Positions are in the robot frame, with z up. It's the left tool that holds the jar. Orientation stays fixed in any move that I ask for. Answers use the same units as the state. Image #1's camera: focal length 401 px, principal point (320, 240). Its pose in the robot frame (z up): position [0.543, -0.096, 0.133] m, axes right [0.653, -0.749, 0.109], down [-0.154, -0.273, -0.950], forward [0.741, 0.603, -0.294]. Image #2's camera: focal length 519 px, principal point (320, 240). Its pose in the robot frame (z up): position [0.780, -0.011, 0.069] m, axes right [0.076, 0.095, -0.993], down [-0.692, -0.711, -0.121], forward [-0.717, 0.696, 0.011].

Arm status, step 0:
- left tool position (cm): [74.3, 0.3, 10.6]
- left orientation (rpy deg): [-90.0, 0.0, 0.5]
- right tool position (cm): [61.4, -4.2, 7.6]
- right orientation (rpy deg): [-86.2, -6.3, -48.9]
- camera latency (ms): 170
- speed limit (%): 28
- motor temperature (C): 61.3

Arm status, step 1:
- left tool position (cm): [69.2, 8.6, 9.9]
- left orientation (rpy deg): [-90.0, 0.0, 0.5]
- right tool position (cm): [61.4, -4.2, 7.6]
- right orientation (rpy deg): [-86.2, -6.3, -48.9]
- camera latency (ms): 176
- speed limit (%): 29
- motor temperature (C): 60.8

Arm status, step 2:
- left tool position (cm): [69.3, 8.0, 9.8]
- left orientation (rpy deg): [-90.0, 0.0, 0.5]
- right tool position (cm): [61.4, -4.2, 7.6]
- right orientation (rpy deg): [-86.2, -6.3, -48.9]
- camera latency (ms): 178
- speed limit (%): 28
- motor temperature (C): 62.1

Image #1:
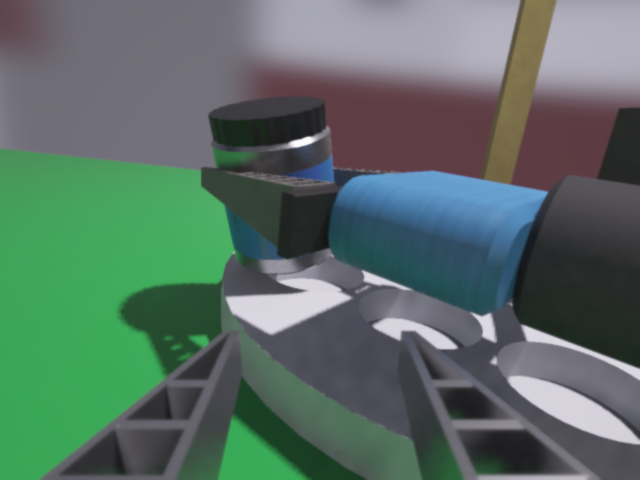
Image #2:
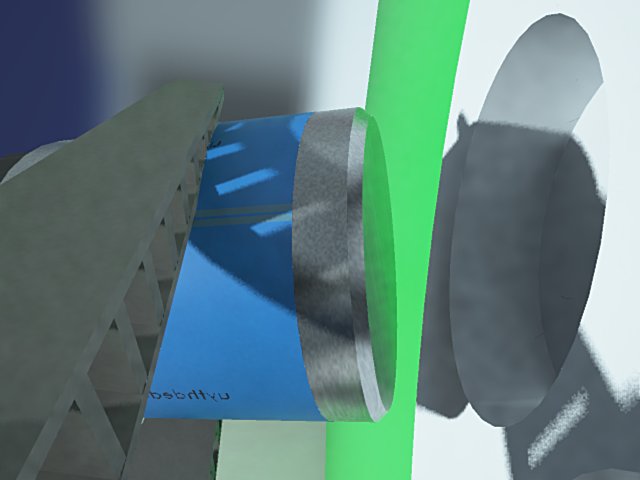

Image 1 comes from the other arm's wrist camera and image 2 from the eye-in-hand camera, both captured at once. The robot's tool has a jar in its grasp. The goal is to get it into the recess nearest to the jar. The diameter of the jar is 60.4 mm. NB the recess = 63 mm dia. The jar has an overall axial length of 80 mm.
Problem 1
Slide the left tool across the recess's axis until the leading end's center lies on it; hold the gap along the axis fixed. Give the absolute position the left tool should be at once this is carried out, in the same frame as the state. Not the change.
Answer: [71.3, 7.4, 9.8]
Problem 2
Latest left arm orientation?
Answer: [-90.0, 0.0, 0.5]
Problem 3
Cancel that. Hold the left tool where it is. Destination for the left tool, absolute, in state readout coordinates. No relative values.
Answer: [69.3, 8.0, 9.8]
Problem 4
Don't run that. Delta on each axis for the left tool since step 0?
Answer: [-5.0, 7.7, -0.8]
